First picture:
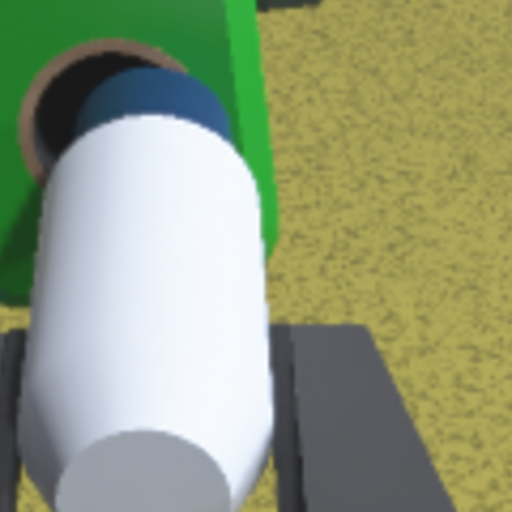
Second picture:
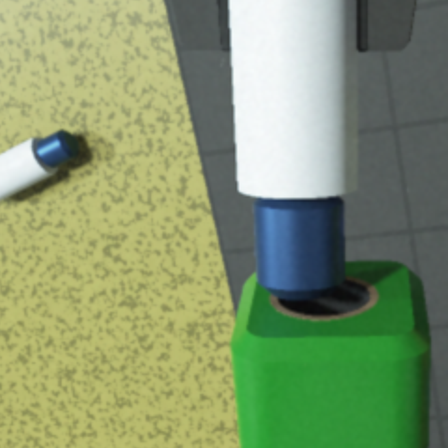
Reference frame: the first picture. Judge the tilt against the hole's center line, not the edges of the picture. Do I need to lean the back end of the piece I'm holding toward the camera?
Yes.

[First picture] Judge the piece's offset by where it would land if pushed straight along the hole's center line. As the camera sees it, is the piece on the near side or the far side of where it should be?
the near side

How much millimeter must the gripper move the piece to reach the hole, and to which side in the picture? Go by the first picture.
3.0 mm to the left

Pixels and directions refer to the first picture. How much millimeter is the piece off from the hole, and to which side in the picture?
3.0 mm to the right
